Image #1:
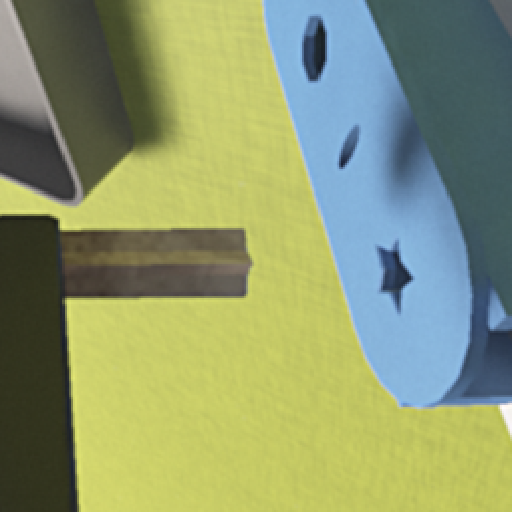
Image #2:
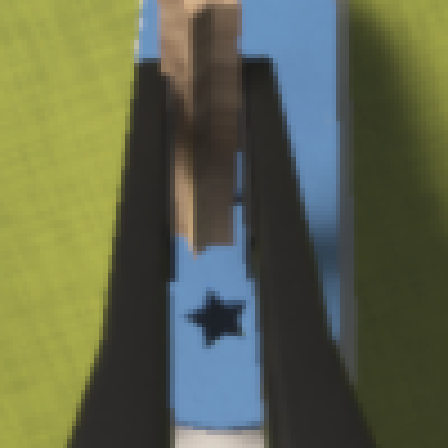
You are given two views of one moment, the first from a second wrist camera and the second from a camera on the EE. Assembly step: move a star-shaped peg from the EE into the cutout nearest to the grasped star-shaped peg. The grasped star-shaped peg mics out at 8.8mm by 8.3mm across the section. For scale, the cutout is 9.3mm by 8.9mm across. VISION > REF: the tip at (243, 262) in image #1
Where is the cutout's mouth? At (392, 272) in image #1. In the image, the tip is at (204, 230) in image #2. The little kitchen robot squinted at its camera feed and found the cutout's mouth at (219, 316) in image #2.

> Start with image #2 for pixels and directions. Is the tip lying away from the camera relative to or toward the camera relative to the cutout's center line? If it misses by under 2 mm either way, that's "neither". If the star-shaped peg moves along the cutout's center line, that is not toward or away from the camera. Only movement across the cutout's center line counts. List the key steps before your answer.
Image #2: tip at (204, 230), cutout at (219, 316)
Image #1: tip at (243, 262), cutout at (392, 272)
Let g be the gap along the axis, d the offset away from image #2's camera, and s the offset to the right in image #2
s ≈ -1.0 mm
In image #2 it looks 10.9 mm out along the axis: 0.48 g + 0.88 d = 10.9
In image #1 it looks 16.5 mm out along the axis: 0.91 g + 0.23 d - 0.34 s = 16.5
Solving: g = 17.0 mm, d = 3.1 mm
=> away

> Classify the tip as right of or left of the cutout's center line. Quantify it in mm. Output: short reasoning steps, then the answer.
Tip at (204, 230), cutout at (219, 316)
Gap along the axis ≈ 17.0 mm
Pushed straight in, it lands at (210, 296)
Its miss has a component of 7.2 px left
Scale that way ≈ 7.35 px/mm
Offset = 7.2 / 7.35 = 1.0 mm
=> left, 1.0 mm

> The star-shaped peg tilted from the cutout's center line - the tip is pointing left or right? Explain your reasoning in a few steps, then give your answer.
Tip at (204, 230)
30 mm back along its center line: (203, 83)
If it were straight, that would be at (190, 84)
The difference has a component of 13.5 px right
At about 9.15 px/mm, that's 13.5 / 9.15 = 1.5 mm
Its tail end leans asin(1.5 / 30) = 3° that way, so its tip points left
=> left

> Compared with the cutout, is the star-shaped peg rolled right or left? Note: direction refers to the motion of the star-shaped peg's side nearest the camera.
right
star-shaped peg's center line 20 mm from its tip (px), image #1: (86, 263)
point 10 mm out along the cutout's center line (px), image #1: (308, 275)
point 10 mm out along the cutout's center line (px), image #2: (216, 279)
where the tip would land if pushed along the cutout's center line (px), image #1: (380, 256)

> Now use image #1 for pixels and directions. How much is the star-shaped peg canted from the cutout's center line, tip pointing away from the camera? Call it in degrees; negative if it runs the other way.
2
